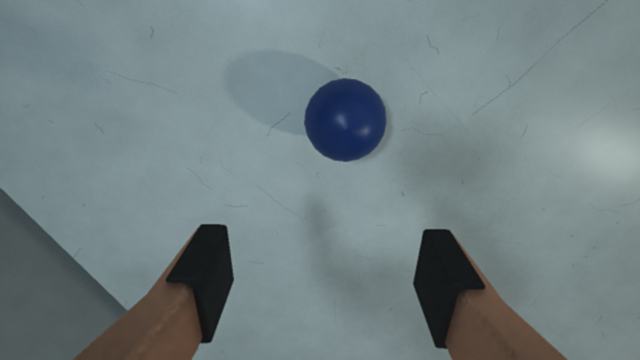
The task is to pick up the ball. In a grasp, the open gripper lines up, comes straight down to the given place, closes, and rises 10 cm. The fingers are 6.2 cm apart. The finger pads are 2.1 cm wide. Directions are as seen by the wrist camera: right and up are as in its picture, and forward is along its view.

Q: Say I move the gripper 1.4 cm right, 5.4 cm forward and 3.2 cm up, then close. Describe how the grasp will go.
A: The fingers miss it, and close on air.
